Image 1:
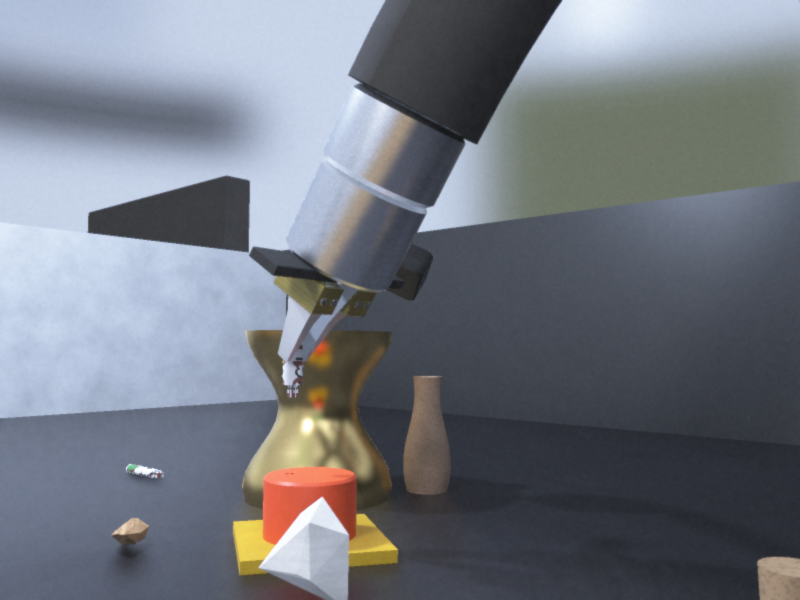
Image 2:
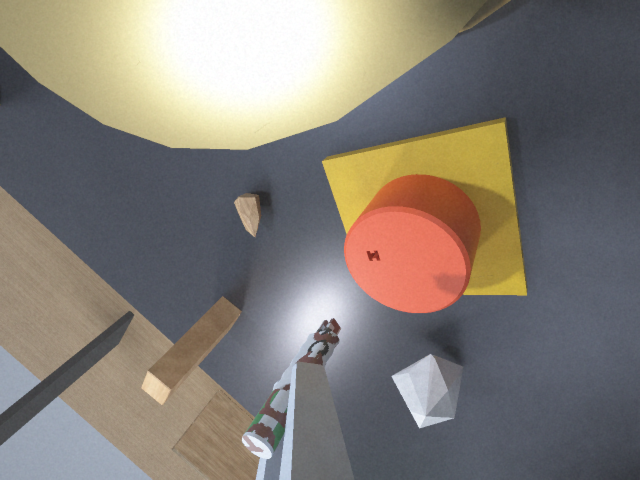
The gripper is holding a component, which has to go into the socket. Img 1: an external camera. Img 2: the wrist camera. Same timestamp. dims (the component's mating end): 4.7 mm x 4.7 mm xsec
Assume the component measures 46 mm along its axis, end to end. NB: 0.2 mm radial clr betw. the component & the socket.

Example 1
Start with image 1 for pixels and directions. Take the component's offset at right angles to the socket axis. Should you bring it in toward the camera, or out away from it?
In toward the camera
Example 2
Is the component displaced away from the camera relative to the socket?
Yes
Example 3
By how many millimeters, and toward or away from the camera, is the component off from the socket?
0.8 mm away from the camera.
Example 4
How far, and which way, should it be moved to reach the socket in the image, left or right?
0.9 mm left
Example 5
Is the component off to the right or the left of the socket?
It's off to the right.
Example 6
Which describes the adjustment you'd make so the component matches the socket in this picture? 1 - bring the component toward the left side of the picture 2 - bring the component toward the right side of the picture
1
